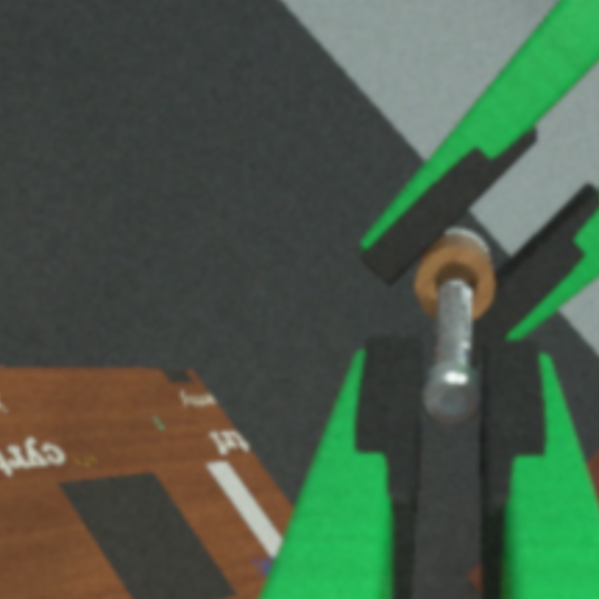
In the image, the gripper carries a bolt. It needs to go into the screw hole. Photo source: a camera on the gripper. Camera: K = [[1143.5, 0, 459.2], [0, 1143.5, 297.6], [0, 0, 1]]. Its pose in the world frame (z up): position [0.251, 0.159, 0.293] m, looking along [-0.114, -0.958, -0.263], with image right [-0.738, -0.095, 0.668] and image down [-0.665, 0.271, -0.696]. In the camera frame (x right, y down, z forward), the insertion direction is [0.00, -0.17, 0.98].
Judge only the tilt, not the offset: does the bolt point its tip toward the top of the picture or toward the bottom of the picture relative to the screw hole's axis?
Up
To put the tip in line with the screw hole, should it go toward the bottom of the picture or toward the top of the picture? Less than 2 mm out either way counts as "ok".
ok
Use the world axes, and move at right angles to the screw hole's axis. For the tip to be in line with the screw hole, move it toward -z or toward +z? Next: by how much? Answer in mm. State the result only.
0.1 mm +z
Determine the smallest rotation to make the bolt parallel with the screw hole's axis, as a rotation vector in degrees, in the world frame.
[15, 2, -13]
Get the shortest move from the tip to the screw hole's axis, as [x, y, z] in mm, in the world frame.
[0.0, 0.0, 0.1]
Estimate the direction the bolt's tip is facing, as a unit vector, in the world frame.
[0.23, -0.96, 0.13]
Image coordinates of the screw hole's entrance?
(454, 285)
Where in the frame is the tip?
(454, 294)
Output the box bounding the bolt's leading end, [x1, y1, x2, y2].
[438, 280, 470, 308]
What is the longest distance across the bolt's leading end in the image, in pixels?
33
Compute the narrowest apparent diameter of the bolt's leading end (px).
28
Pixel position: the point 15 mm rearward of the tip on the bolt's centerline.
(452, 350)
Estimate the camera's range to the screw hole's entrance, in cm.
17.7 cm
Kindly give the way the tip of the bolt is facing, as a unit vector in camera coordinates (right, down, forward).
[0.01, -0.51, 0.86]
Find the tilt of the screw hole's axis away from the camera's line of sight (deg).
9
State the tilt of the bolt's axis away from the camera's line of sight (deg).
30
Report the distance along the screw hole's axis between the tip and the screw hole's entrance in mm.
Unclear from nearly end-on: about 0 to 13 mm. A look from the side would settle it.
